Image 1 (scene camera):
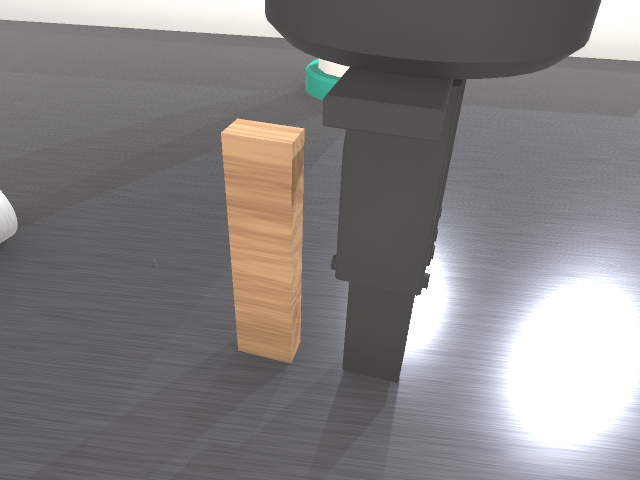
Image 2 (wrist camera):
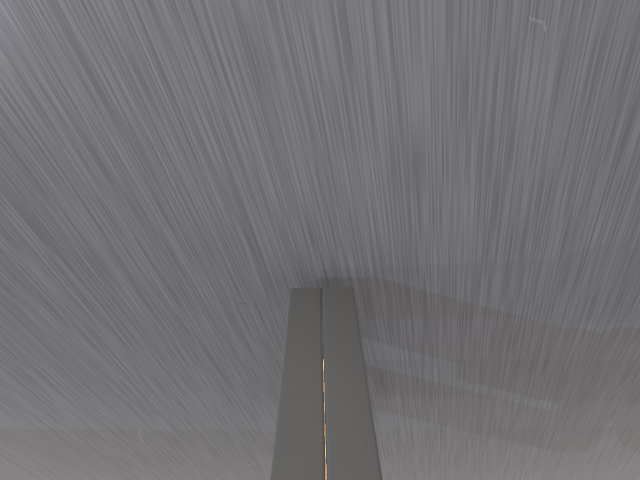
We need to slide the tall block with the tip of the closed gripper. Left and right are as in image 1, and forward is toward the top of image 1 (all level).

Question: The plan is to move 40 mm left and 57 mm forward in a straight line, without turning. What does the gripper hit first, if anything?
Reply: The tall block
